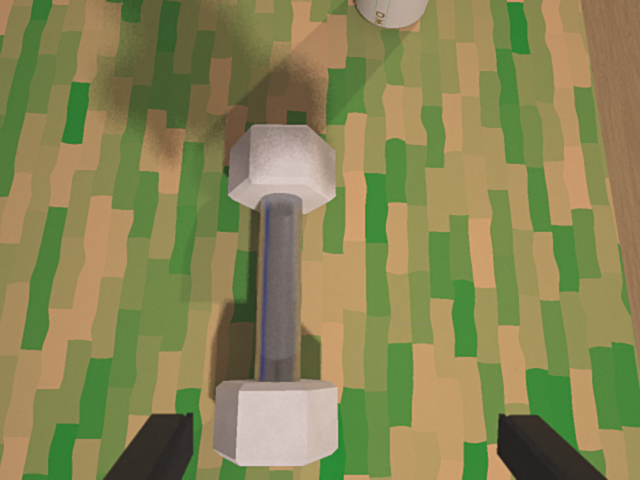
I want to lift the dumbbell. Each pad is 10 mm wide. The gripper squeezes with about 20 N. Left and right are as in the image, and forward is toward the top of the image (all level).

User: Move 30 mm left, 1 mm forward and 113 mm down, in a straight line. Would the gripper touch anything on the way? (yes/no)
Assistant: no
